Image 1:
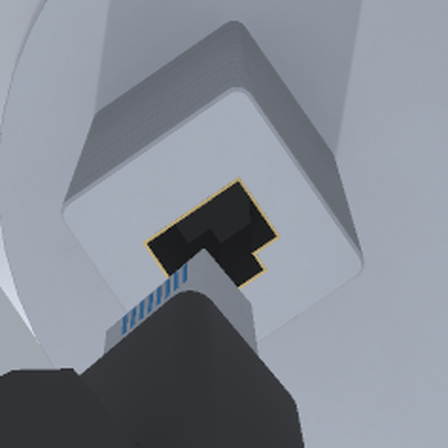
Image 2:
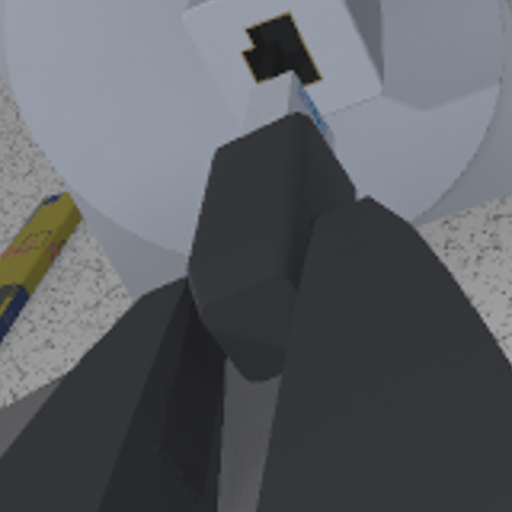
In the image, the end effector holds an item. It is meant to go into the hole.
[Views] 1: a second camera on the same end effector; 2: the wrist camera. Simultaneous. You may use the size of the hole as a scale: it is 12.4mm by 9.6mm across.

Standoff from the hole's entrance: 23.0 mm
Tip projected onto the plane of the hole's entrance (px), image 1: (186, 217)
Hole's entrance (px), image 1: (211, 239)
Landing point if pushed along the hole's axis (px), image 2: (301, 41)
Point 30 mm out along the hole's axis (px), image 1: (208, 383)
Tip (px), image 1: (178, 316)

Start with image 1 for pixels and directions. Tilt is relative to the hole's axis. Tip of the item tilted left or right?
Left

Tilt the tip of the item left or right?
Right

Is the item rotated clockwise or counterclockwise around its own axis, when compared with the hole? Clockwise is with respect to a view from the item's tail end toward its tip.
Counterclockwise

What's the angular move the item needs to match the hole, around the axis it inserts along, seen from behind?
5 degrees clockwise
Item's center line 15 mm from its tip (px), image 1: (178, 405)
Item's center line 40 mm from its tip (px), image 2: (269, 309)

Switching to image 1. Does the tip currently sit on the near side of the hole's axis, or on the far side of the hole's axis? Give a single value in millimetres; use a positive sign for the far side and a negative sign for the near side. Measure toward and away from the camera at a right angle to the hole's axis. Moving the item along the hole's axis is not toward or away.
-2.2

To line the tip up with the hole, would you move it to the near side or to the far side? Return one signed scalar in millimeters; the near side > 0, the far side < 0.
-2.2
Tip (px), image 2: (292, 112)
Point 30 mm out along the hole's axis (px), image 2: (267, 152)
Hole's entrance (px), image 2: (283, 54)
